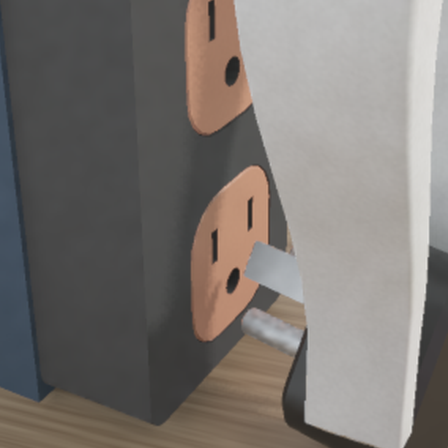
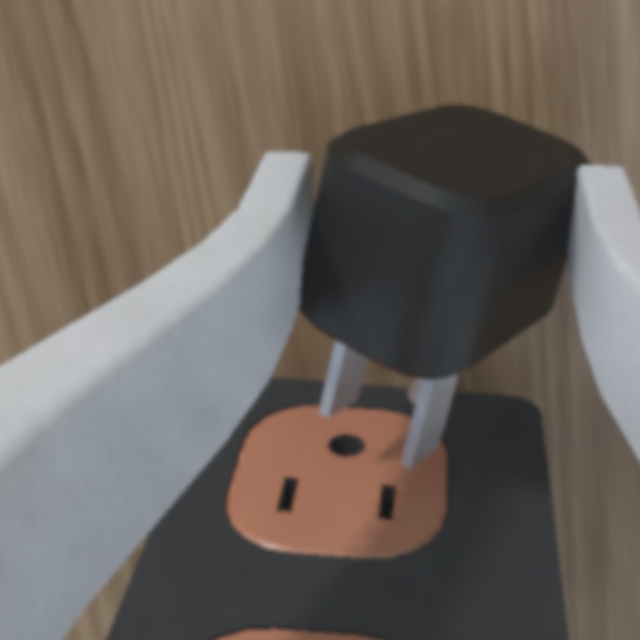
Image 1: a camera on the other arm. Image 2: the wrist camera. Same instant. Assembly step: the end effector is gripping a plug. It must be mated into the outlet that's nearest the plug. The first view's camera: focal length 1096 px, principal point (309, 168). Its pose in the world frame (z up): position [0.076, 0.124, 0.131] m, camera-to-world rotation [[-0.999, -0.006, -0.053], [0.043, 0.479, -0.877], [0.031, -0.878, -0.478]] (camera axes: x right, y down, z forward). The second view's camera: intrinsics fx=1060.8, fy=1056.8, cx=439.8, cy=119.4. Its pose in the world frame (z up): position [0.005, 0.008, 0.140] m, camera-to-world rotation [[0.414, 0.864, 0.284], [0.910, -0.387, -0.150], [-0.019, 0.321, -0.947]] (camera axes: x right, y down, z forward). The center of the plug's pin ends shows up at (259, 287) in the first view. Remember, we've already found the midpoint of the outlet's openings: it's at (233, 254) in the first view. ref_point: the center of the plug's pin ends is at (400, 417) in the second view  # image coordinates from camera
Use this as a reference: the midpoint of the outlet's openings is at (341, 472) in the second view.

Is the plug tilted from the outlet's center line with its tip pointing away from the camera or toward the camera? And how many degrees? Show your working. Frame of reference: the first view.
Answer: If it were straight, the plug would be seen about 67° from end-on
It's seen about 61° from end-on
Its rear end leans 67 - 61 = 6° toward the camera, so its tip points away from the camera
=> Away, 6°
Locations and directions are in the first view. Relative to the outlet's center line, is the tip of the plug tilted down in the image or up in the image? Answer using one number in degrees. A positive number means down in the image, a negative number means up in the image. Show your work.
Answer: Tip at (259, 287)
30 mm back along its center line: (408, 357)
If it were straight, that would be at (421, 338)
The difference has a component of 21.1 px down in the image
At about 6.26 px/mm, that's 21.1 / 6.26 = 3.4 mm
Its rear end leans asin(3.4 / 30) = 7° that way, so its tip points up in the image
=> -7
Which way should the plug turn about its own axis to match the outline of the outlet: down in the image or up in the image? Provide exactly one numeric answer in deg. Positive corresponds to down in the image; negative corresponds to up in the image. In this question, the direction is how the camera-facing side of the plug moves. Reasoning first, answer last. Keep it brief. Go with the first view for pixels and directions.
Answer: Across its tip, its midline runs from (243, 331) to (275, 243)
Matched to the outlet, that would run from (258, 325) to (260, 248)
So it's rolled about 31° up in the image
=> 31
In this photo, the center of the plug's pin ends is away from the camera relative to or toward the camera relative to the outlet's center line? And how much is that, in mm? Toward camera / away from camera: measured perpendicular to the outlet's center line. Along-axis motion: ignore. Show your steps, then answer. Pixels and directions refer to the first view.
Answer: The first view: tip at (259, 287), outlet at (233, 254)
The second view: tip at (400, 417), outlet at (341, 472)
Let g be the gap along the axis, d the offset away from the first view's camera, and s the offset downward in the first view
s ≈ 4.3 mm
In the first view it looks 6.1 mm out along the axis: 0.91 g + 0.42 d = 6.1
In the second view it looks 7.1 mm across the axis (right is positive): -0.75 d + 0.67 s = 7.1
Solving: g = 9.3 mm, d = -5.6 mm
=> Toward, 5.6 mm
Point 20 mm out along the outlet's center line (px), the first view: (332, 284)
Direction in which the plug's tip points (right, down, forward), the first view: [-0.81, -0.32, 0.49]
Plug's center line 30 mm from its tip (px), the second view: (454, 208)
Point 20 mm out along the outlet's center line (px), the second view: (349, 340)
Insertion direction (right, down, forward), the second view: [-0.08, 0.94, 0.32]
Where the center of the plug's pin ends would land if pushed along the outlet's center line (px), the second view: (395, 477)
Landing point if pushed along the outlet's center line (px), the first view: (212, 273)
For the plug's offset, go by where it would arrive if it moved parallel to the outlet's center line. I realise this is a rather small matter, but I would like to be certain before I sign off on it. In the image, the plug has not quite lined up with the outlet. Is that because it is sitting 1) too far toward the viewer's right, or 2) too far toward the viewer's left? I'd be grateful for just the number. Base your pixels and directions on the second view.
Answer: 1
